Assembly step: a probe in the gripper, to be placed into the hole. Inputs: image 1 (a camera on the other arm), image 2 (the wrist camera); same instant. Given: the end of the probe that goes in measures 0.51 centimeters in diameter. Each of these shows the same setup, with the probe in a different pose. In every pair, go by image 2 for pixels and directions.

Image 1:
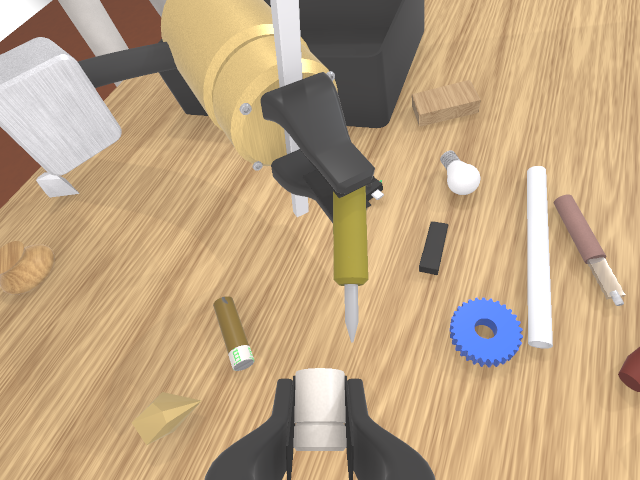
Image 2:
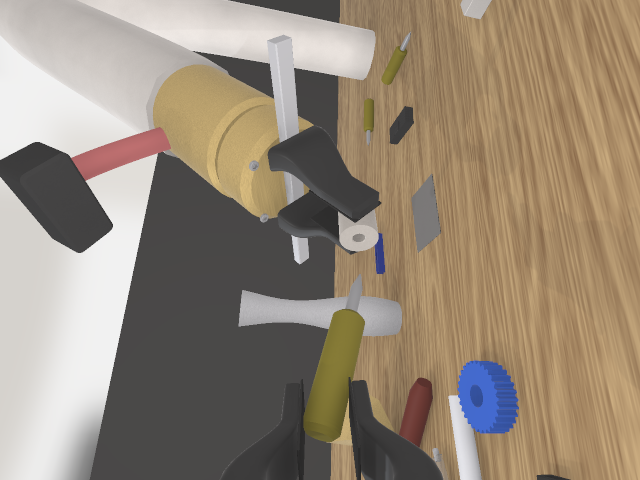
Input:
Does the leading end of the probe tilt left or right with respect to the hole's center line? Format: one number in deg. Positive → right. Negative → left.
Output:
15.6

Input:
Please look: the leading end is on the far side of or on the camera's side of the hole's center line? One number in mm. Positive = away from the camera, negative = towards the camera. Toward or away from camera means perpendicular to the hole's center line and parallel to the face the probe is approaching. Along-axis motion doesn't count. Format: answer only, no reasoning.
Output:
11.9
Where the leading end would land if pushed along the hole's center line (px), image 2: (358, 255)

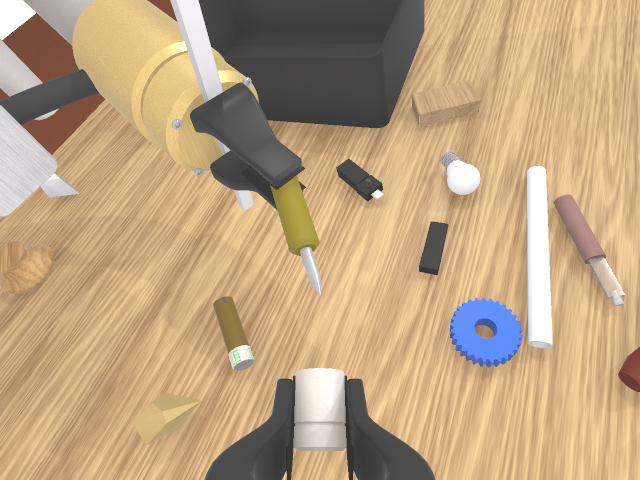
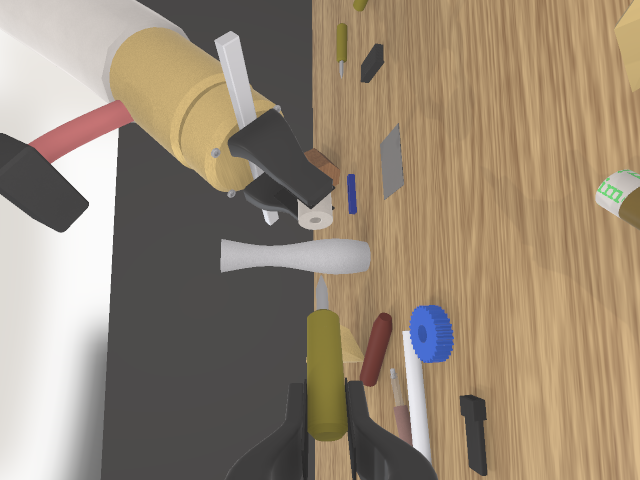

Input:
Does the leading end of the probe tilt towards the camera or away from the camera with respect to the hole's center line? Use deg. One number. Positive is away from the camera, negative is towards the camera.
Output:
16.8

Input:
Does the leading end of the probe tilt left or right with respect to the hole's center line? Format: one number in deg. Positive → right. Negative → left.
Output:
0.7

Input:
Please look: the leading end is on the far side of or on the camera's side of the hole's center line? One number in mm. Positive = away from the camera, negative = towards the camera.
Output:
0.1
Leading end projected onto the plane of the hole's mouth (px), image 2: (318, 220)

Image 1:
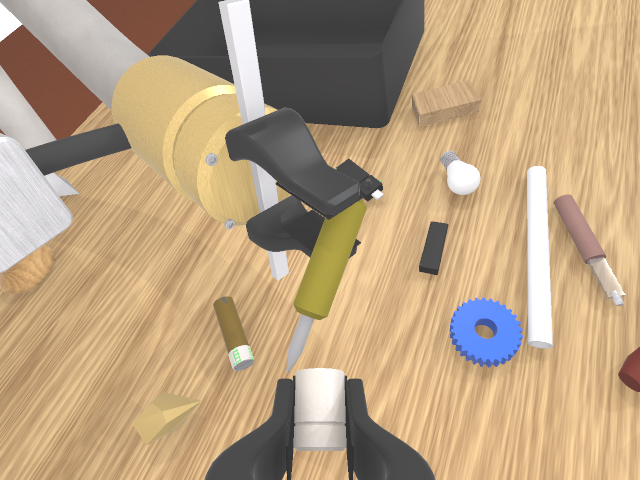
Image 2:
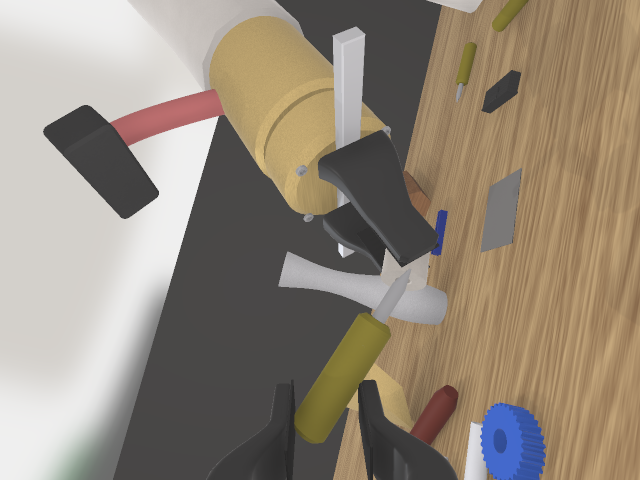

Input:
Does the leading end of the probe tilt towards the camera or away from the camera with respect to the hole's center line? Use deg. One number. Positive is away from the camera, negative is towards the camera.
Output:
-20.2

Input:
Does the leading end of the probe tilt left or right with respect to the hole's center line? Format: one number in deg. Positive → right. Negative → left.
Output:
23.8

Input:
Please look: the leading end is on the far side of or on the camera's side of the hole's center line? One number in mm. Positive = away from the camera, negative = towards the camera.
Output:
-11.6
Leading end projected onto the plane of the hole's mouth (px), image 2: (410, 268)

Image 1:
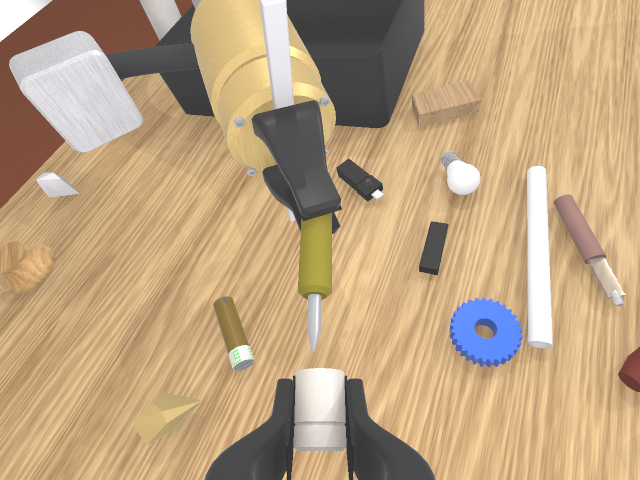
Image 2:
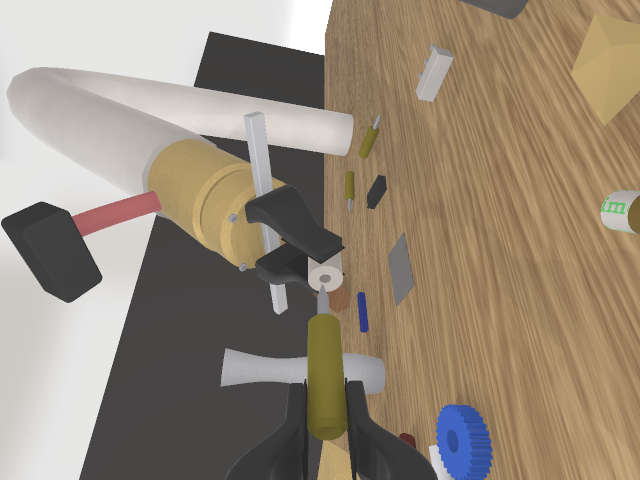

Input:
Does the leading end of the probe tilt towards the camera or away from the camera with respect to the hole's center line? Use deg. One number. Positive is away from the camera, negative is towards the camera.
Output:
-1.0

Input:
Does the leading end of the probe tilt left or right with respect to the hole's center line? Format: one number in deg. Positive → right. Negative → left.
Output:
0.4

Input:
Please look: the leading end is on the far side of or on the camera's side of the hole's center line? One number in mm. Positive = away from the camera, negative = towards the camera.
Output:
-2.4
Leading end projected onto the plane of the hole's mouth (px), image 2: (322, 275)
